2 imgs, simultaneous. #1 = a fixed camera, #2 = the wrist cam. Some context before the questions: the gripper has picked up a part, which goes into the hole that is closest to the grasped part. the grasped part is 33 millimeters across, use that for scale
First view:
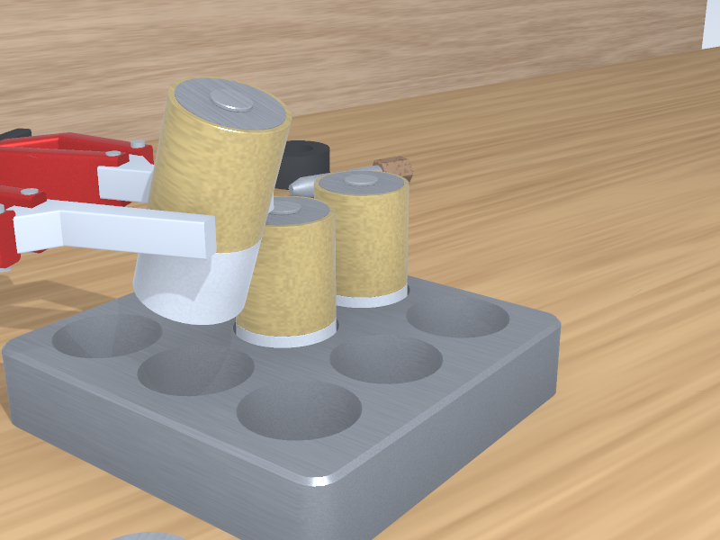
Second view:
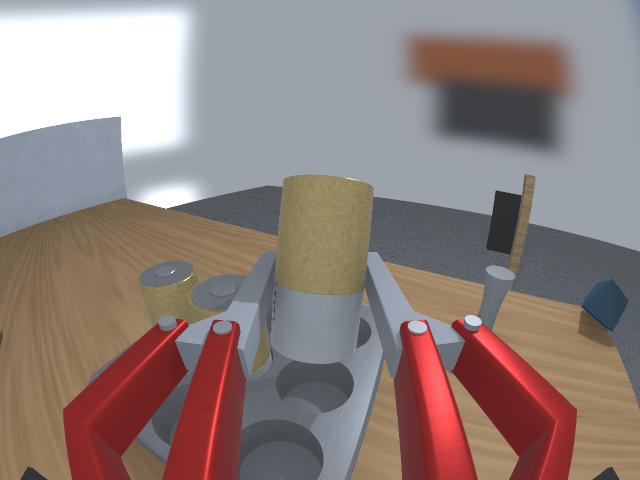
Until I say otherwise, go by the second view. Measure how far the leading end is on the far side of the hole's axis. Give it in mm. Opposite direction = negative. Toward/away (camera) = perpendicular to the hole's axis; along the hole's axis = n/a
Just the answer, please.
-1
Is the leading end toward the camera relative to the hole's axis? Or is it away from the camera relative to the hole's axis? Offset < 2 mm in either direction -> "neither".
neither
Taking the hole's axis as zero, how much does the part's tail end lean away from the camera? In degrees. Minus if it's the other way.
+18
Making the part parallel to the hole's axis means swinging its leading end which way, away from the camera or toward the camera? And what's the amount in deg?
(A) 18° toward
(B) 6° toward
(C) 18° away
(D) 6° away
C
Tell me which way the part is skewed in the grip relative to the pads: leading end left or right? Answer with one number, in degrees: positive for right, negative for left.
-5
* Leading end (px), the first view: (189, 291)
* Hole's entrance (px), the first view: (196, 369)
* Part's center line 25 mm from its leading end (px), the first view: (205, 219)
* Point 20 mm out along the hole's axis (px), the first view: (192, 307)
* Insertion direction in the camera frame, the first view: [0.00, 0.94, 0.35]
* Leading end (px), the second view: (313, 344)
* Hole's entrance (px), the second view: (314, 382)
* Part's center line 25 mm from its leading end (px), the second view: (319, 282)
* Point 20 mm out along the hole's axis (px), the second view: (314, 351)
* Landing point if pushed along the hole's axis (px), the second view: (314, 383)
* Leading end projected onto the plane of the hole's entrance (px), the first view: (194, 368)
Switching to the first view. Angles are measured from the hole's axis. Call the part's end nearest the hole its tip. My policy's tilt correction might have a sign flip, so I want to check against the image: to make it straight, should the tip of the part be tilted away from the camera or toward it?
The tip should be tilted toward the camera.
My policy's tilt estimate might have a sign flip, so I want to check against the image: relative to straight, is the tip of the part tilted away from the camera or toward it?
The tip is tilted away from the camera.
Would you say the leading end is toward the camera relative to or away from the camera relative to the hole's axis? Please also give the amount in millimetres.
Away, 1 mm
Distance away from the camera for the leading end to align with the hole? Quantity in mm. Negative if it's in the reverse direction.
-1
